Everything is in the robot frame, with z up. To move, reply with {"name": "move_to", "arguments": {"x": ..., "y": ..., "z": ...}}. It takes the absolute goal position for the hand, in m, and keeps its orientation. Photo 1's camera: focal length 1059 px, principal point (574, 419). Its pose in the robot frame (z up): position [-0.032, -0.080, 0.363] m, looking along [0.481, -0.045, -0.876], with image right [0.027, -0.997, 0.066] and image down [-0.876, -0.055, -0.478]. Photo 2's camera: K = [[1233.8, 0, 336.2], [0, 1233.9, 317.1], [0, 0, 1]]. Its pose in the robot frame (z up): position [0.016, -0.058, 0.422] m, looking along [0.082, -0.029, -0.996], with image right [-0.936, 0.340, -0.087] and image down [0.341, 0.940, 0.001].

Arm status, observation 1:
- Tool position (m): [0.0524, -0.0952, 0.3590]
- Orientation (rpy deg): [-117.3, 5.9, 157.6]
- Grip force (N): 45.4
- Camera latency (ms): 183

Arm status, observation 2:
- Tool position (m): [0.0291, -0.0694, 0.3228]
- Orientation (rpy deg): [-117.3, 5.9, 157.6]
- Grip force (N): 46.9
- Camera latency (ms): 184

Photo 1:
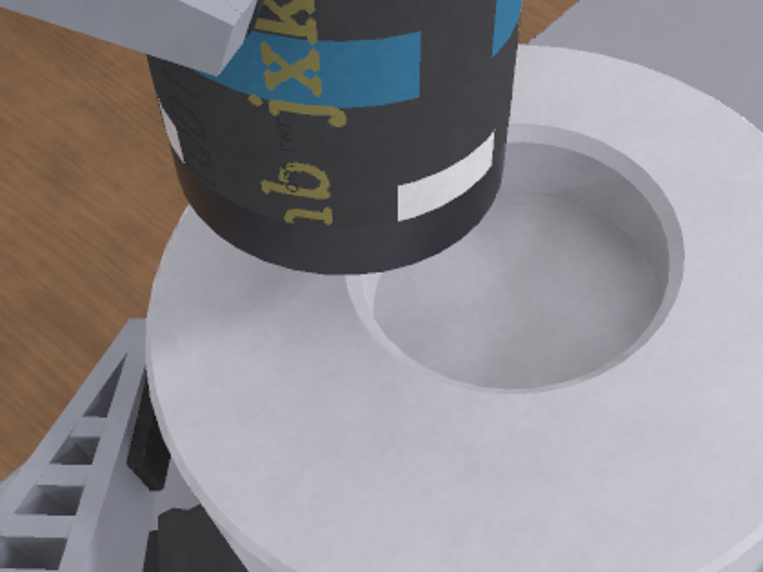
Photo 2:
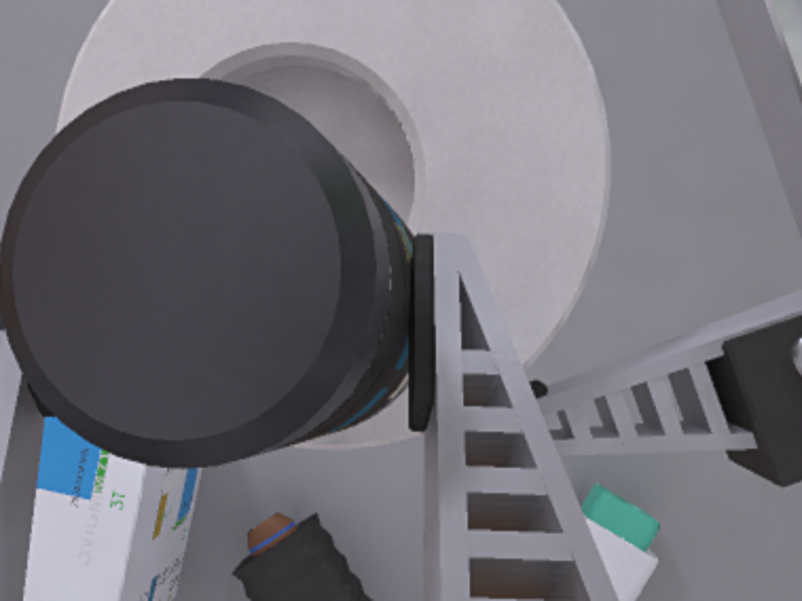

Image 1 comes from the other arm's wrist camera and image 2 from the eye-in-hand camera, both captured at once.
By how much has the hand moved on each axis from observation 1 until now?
[-0.0233, 0.0258, -0.0362]
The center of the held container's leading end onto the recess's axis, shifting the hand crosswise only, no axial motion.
{"name": "move_to", "arguments": {"x": 0.0275, "y": -0.0834, "z": 0.3235}}
